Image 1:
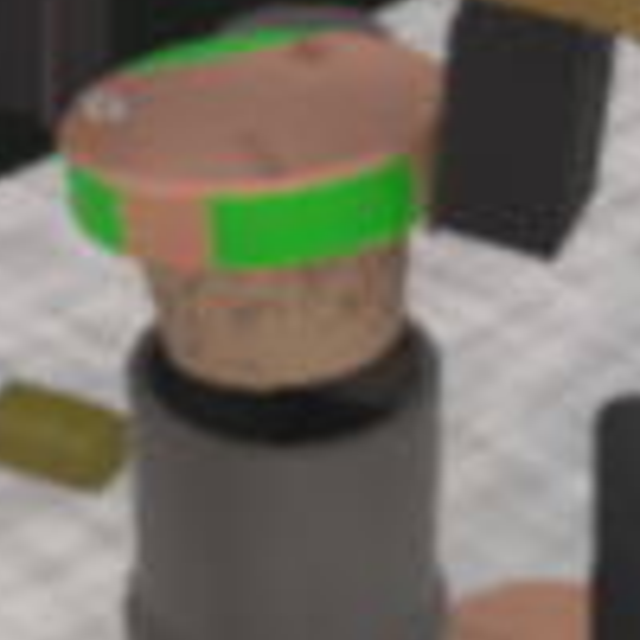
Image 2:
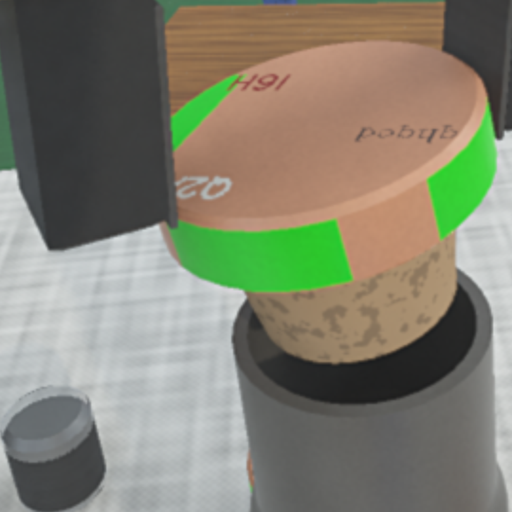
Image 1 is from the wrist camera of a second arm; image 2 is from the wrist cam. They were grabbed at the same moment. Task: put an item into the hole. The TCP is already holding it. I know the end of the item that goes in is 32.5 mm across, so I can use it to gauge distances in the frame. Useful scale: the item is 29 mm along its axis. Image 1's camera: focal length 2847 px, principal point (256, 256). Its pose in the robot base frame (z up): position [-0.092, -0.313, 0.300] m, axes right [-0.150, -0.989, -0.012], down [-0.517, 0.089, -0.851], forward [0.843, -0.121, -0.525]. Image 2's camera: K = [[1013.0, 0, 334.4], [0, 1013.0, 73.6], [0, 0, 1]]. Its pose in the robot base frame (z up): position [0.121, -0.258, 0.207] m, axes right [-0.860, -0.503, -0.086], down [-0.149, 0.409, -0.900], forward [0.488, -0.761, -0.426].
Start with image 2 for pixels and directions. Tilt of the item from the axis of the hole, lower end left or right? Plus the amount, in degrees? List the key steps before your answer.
Lower end at (358, 291)
20 mm back along its center line: (325, 174)
If it were straight, that would be at (346, 170)
The difference has a component of 21.7 px left
At about 7.52 px/mm, that's 21.7 / 7.52 = 2.9 mm
Its top leans asin(2.9 / 20) = 8° that way, so its lower end points right
Answer: 8 deg right
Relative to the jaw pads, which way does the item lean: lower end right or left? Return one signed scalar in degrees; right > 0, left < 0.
12
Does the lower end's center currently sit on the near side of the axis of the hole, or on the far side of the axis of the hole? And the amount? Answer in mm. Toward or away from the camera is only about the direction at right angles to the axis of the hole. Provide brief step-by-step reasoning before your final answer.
Image 2: lower end at (358, 291), hole at (361, 321)
Image 1: lower end at (284, 328), hole at (284, 365)
Let g be the gap along the axis, d the offset away from image 2's camera, and s the offset to the right in image 2
s ≈ 0.0 mm
In image 2 it looks 4.1 mm out along the axis: 0.78 g + 0.63 d = 4.1
In image 1 it looks 0.1 mm across the axis (right is positive): 0.75 d + 0.66 s = 0.1
Solving: g = 5.1 mm, d = 0.1 mm
Answer: 0.1 mm to the far side
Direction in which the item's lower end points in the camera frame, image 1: [0.11, 0.90, 0.43]
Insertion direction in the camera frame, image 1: [0.01, 0.85, 0.52]
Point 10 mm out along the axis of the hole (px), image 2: (355, 264)
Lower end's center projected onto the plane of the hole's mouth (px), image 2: (361, 320)
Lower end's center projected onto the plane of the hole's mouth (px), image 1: (285, 364)
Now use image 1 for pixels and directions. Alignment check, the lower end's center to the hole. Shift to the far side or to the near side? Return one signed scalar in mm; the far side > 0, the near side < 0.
-0.1
